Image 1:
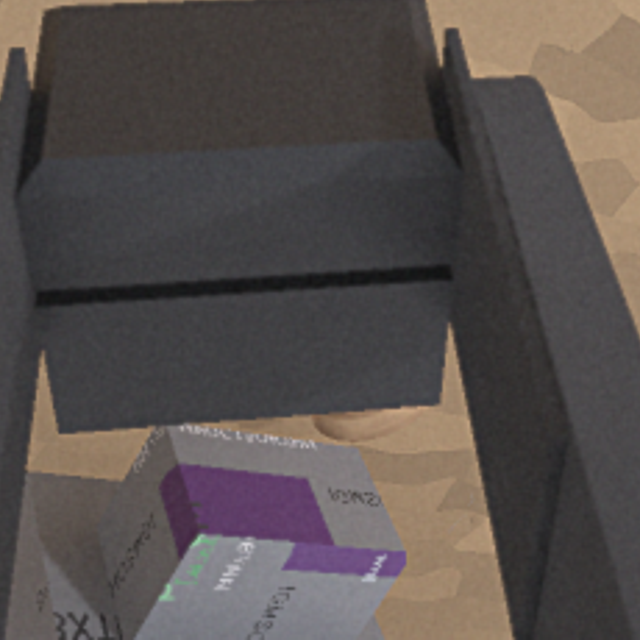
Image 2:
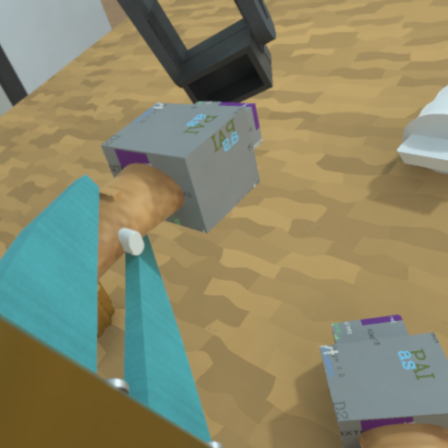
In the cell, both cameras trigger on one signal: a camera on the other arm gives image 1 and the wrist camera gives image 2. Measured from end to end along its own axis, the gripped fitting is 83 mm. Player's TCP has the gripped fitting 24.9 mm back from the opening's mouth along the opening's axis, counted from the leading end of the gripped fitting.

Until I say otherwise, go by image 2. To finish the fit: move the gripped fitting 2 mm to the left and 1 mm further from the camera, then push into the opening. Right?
Not yet. Swing the gripped fitting's back end 33° to the right, pivoting on its tip. Turn it 13° anticlockwise, as seen from its back end. Then make that move, and guide it straight in.

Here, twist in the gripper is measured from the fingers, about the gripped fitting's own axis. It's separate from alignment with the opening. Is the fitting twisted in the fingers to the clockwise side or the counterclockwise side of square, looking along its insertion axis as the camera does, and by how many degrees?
the clockwise side, 6 degrees

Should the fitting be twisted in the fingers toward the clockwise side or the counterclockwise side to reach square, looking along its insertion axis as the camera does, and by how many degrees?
the counterclockwise side, 6 degrees
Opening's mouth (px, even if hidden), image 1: (248, 316)
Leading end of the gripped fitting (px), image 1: (286, 487)
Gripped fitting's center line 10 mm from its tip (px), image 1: (237, 565)
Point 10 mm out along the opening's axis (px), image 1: (251, 391)
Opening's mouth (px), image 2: (225, 85)
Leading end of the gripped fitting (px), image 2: (230, 119)
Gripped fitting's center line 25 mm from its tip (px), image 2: (184, 159)
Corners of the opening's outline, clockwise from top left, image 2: (187, 84), (246, 53), (264, 85), (206, 113)
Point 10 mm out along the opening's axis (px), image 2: (224, 99)
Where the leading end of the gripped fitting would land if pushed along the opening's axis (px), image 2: (232, 81)
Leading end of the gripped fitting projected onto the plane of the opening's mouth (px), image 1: (284, 315)

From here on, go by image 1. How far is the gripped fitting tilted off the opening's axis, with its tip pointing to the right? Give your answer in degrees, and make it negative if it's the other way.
+28

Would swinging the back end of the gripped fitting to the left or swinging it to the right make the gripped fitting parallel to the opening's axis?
Right
